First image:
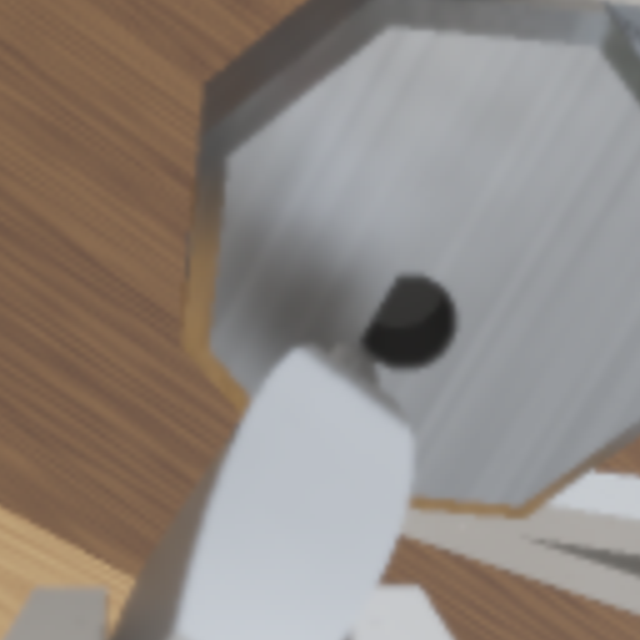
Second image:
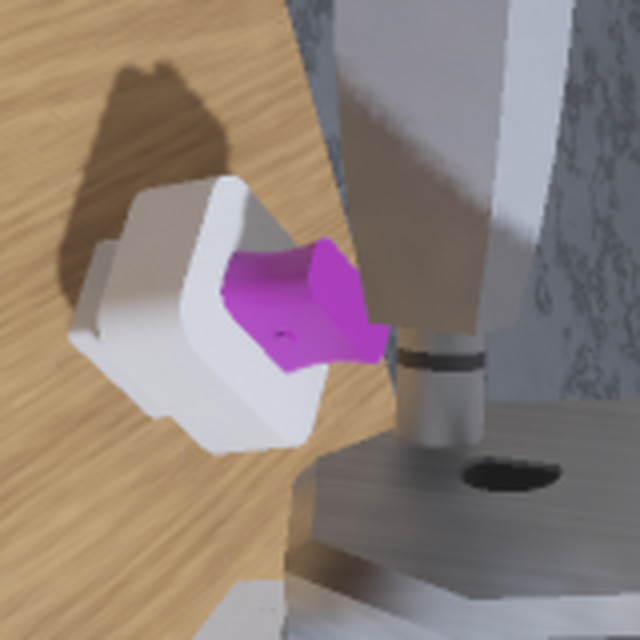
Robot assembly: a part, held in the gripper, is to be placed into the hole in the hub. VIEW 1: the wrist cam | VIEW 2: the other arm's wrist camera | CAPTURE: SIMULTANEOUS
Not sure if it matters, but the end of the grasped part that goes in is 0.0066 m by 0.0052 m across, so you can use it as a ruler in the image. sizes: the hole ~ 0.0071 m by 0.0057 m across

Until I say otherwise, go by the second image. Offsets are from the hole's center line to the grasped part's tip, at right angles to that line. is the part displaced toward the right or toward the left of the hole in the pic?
toward the left
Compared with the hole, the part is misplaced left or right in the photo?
Left
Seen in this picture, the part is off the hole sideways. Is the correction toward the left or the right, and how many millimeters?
Toward the right, 5 mm
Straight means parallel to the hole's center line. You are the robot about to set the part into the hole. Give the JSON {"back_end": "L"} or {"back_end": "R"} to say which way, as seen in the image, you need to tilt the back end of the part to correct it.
{"back_end": "L"}
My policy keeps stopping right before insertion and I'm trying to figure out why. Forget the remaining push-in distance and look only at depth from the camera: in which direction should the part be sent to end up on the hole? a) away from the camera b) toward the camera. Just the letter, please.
b
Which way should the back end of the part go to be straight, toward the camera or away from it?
Toward the camera, by 10°.
